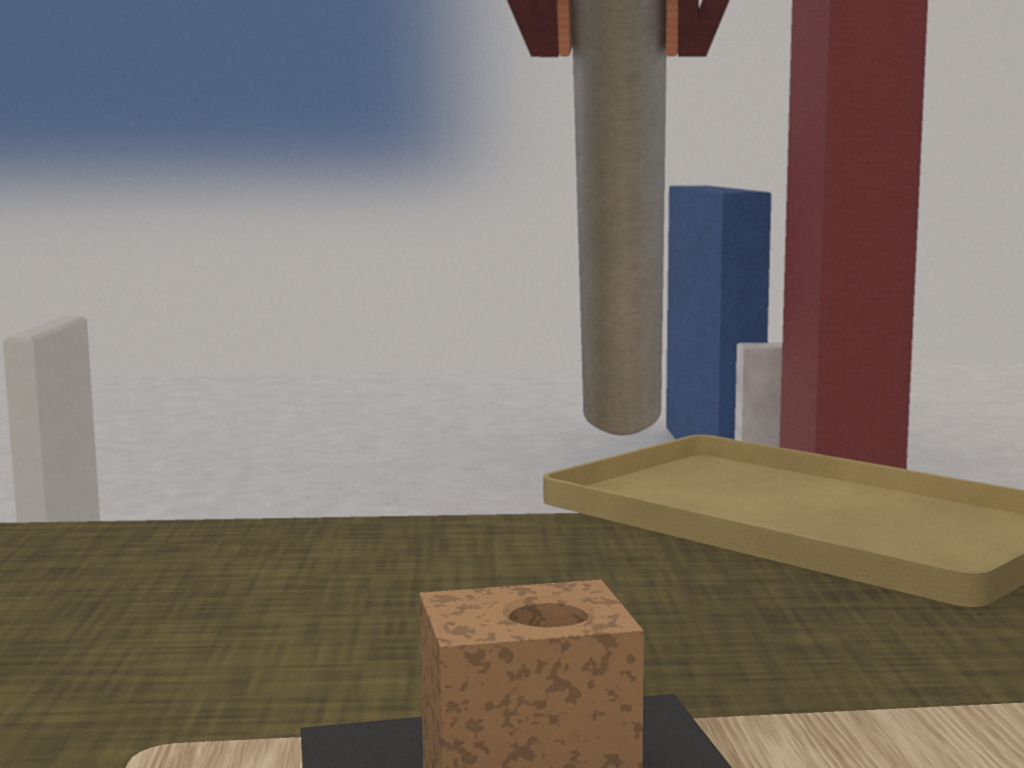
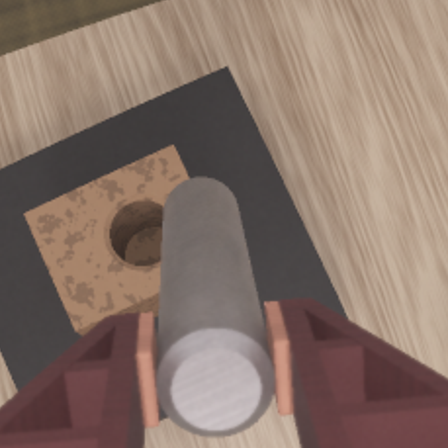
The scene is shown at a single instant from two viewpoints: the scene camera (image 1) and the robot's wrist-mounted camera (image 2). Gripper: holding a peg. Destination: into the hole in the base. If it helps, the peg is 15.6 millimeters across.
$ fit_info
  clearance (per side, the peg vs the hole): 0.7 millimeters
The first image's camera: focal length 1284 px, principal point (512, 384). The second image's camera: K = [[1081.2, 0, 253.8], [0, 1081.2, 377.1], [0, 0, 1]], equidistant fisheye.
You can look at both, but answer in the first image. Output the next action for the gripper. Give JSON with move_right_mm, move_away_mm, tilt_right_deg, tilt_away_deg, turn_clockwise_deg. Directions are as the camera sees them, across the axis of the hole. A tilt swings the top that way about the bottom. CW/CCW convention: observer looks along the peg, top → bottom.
{"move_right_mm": -15.2, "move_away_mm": 6.3, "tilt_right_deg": 1, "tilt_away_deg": 26, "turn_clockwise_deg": 0}
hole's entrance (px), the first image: (548, 610)
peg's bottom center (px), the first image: (622, 417)
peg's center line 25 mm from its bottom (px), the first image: (621, 313)
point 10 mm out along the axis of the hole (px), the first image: (548, 565)
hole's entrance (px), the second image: (142, 232)
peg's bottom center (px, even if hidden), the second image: (200, 211)
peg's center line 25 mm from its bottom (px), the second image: (203, 244)
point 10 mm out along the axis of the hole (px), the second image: (138, 224)
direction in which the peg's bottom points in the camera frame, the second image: [-0.07, -0.39, 0.92]
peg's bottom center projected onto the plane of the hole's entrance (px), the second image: (206, 245)
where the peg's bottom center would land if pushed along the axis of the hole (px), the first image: (620, 622)
